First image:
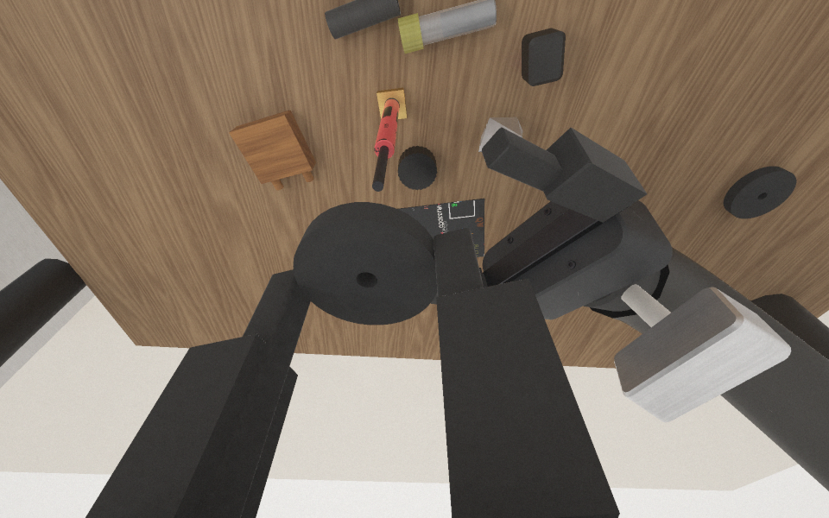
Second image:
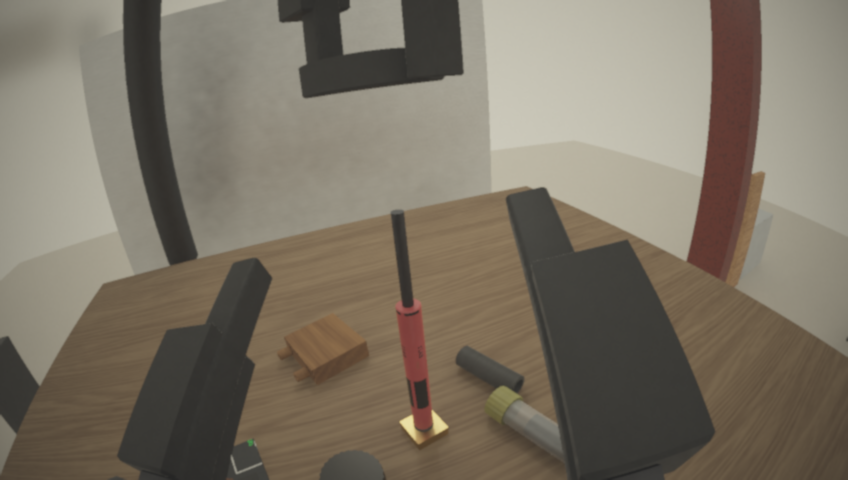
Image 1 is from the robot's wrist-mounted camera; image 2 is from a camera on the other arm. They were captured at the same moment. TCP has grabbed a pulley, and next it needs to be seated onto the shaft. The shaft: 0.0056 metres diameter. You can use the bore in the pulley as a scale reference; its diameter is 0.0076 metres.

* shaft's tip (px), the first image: x=377, y=186
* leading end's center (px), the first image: x=370, y=259
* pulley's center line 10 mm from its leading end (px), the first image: x=367, y=278
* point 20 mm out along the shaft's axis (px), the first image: x=374, y=208
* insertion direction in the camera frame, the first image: [0.00, -0.65, 0.76]
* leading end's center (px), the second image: x=373, y=87
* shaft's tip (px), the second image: x=397, y=211
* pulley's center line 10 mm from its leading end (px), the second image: x=370, y=61
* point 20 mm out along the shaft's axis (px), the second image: x=391, y=163
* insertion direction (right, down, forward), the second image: [0.08, 0.90, 0.42]
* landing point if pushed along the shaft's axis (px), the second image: x=387, y=215
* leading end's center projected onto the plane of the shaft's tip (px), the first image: x=381, y=194
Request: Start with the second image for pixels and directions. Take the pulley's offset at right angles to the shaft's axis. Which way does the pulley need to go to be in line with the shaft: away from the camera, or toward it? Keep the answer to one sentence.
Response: It needs to go away from the camera.
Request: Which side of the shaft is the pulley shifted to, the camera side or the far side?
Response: The camera side, 3 mm.
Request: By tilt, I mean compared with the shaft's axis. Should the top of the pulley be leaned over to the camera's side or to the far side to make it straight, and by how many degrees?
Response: To the camera's side, 2 degrees.
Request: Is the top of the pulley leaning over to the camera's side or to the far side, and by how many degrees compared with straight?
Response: To the far side, 2 degrees.
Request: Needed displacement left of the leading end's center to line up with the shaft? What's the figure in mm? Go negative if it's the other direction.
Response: -4
